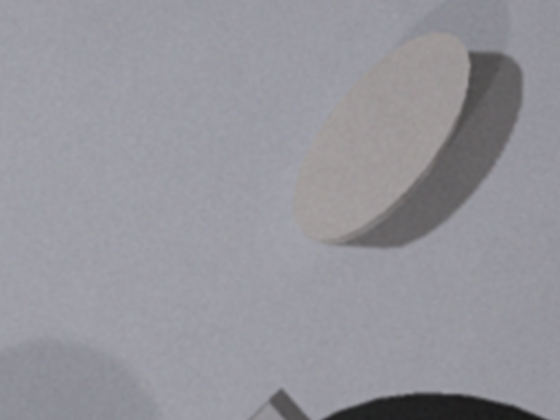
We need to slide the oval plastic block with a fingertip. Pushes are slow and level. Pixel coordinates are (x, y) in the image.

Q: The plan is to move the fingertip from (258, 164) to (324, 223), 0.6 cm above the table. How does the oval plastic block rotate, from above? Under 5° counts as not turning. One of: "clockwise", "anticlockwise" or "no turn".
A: anticlockwise
